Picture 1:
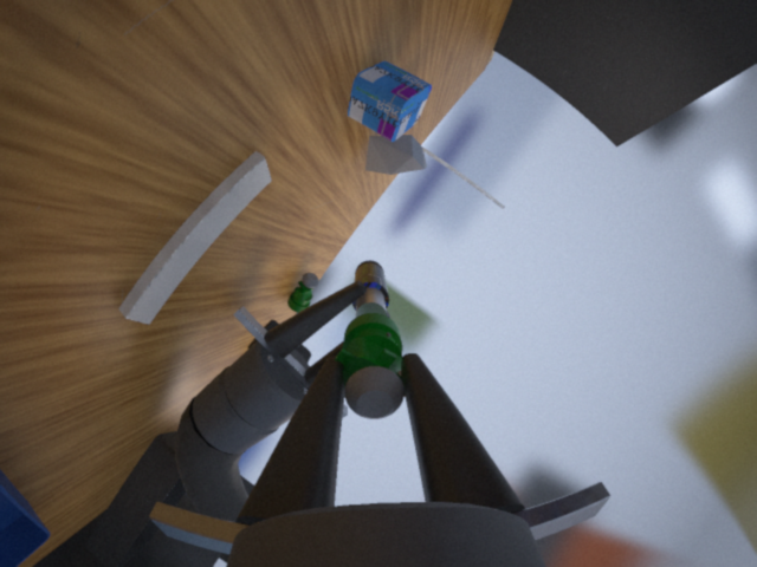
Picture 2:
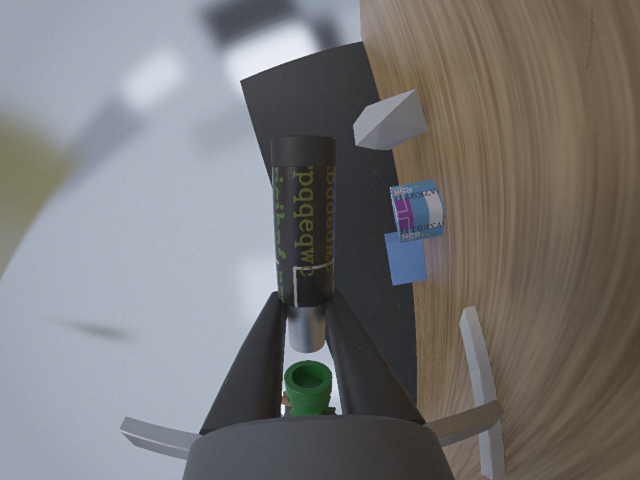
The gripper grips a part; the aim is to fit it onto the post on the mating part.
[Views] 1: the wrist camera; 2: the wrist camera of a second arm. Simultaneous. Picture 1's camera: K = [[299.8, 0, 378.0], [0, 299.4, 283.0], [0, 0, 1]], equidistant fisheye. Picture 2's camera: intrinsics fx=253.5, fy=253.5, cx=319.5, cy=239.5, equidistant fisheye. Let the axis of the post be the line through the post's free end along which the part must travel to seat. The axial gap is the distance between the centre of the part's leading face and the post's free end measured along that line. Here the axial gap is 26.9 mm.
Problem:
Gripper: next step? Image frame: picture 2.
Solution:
It's lined up and straight, so slide it straight on.
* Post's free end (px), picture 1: [371, 317]
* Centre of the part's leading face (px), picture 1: [372, 338]
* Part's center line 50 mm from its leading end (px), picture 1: [374, 402]
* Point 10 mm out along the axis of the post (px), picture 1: [371, 324]
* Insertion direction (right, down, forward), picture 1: [-0.04, -0.29, 0.96]
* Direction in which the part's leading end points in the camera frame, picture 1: [-0.04, -0.29, 0.96]
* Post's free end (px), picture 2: [307, 341]
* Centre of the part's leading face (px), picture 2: [308, 376]
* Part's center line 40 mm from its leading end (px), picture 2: [309, 413]
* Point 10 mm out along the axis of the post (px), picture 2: [307, 355]
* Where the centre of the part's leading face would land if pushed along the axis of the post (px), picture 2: [307, 341]
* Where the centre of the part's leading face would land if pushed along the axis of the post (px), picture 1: [371, 317]
